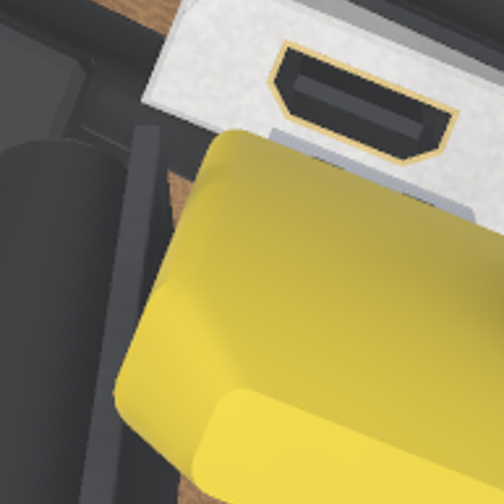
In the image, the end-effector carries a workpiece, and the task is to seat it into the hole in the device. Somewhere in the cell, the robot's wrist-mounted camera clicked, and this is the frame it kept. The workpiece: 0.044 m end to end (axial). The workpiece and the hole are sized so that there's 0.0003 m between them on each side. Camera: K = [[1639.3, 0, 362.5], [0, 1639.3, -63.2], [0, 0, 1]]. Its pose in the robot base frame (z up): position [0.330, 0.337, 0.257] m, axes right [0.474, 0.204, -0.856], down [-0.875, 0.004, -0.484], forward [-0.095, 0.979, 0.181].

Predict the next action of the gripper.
It's lined up and straight, so guide it straight in.
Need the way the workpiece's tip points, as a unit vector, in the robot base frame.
[-0.01, 0.97, 0.23]
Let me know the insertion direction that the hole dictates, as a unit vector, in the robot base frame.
[0.00, 0.97, 0.23]
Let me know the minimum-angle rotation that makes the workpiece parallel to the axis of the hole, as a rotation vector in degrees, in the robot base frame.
[0, 0, -1]
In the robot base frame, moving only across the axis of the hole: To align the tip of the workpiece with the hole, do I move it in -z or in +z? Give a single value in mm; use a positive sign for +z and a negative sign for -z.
0
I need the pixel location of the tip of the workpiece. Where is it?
[359, 198]
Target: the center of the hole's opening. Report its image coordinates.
[358, 108]
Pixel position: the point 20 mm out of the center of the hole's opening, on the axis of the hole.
[357, 169]
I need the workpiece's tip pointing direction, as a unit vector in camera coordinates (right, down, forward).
[-0.01, -0.10, 1.00]
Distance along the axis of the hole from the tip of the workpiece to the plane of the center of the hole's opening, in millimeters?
Unclear when looking along the axis: probably 21 to 35 mm. A look from the side would help.
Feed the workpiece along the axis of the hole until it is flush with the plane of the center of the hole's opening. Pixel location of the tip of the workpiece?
[360, 106]
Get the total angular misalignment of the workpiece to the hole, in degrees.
1
